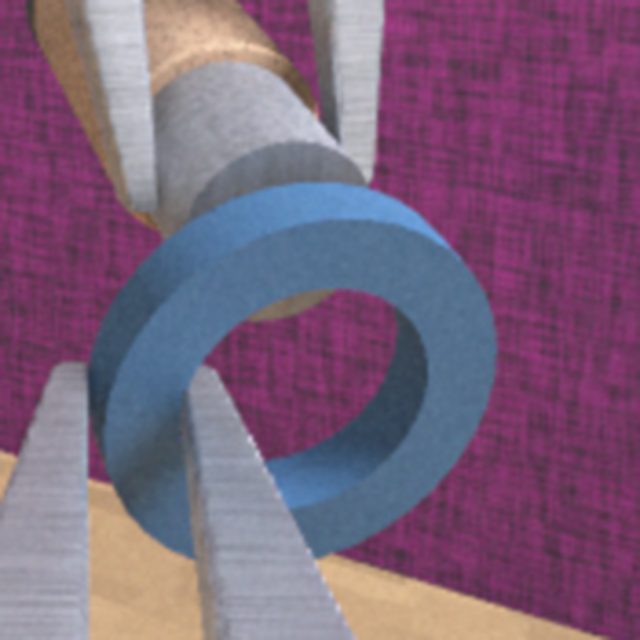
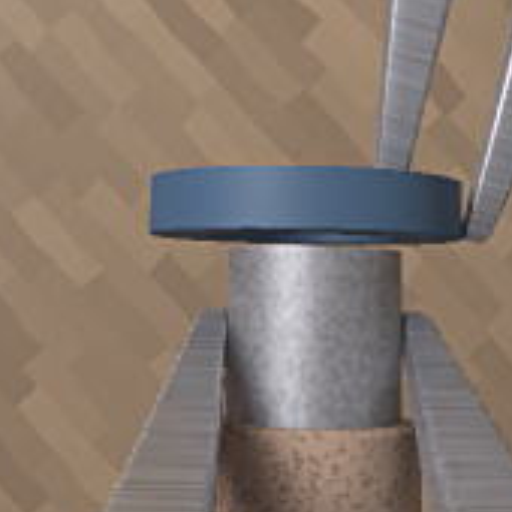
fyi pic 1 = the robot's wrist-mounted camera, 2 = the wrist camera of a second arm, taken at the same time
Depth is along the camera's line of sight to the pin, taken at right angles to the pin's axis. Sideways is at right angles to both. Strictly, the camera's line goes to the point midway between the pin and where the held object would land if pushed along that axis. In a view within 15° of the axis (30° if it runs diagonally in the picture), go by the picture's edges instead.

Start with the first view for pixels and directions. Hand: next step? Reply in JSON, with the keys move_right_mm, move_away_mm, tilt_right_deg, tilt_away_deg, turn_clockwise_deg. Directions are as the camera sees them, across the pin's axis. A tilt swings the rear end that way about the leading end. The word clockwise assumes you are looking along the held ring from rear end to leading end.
{"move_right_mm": 7.4, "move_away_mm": -12.9, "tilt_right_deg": 0, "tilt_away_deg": 0, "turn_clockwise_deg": 0}
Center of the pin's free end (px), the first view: [278, 233]
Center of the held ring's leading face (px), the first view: [280, 357]
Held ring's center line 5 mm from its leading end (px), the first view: [296, 385]
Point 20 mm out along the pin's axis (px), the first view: [352, 339]
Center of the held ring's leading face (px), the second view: [304, 238]
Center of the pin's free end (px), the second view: [315, 249]
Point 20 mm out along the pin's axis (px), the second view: [317, 98]
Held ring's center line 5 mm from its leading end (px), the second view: [305, 203]
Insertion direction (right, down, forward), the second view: [-0.02, 0.97, -0.25]
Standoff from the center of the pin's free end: 2.2 mm
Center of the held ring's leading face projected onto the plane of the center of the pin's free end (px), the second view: [304, 253]
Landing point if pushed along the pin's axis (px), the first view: [273, 346]

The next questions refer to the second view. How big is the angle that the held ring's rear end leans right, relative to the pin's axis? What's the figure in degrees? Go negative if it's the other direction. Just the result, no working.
0

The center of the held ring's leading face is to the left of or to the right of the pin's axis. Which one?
Left

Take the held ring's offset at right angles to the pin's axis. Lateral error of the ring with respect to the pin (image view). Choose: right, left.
Left
